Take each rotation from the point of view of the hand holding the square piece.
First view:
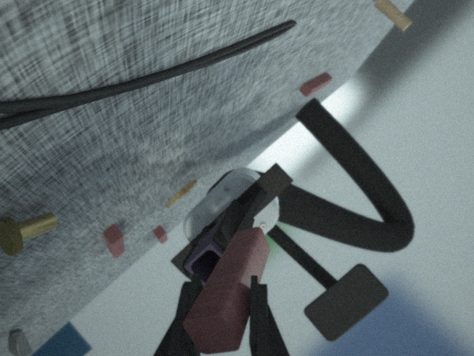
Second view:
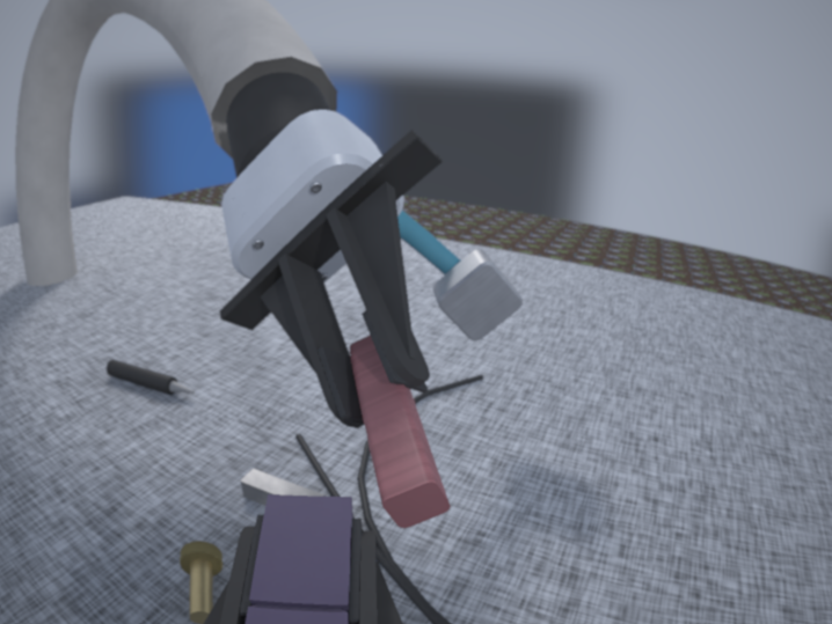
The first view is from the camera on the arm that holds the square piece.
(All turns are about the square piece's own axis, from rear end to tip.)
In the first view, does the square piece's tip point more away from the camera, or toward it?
Away
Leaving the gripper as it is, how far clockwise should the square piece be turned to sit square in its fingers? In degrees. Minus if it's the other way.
21
